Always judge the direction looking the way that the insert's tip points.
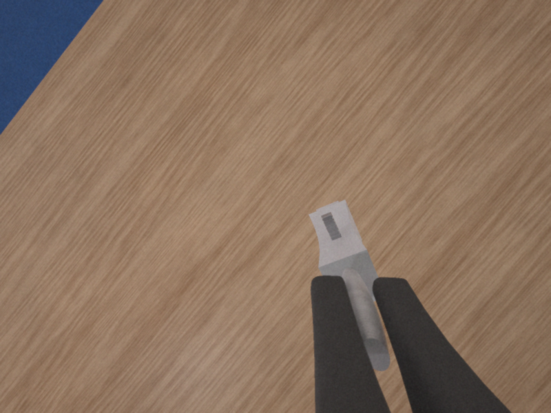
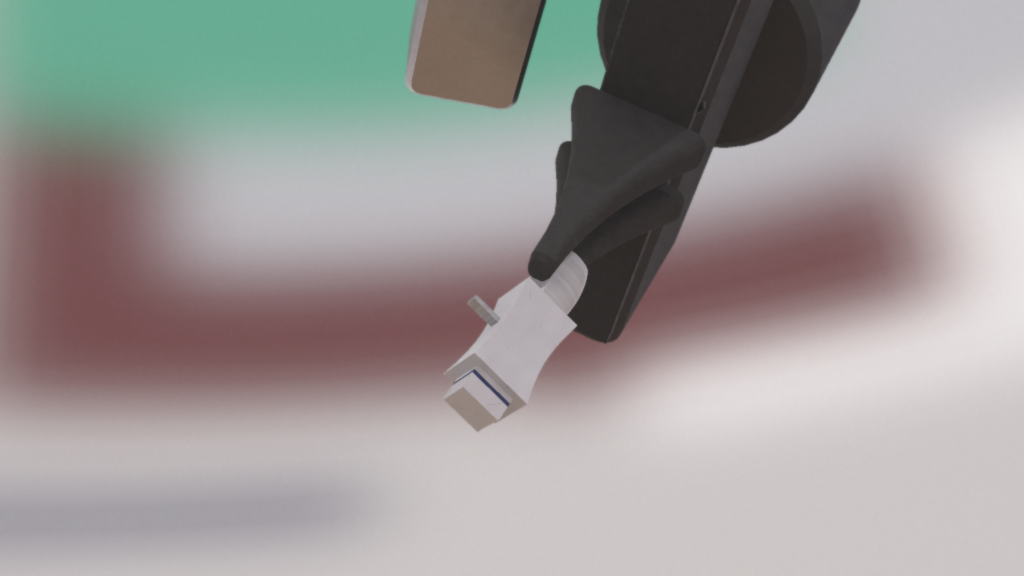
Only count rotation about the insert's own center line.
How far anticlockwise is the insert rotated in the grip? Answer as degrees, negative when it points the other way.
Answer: 27.2

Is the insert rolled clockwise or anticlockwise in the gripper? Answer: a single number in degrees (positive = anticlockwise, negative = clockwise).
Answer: 27.2
